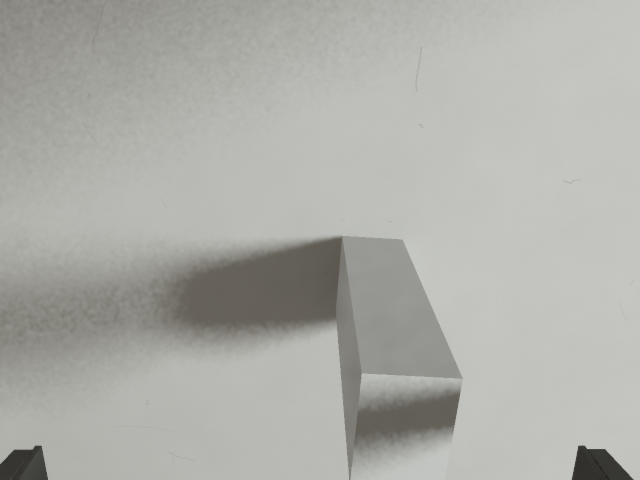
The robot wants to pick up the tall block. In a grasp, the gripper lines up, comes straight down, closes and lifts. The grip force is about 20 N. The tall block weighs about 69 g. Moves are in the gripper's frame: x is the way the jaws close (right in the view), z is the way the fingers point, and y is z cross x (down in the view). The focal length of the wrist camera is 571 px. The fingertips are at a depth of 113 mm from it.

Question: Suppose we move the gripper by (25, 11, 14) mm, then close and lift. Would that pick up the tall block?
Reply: No

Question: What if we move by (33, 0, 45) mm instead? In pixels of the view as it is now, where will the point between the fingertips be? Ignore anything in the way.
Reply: (431, 351)

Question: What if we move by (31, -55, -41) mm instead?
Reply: (626, 323)
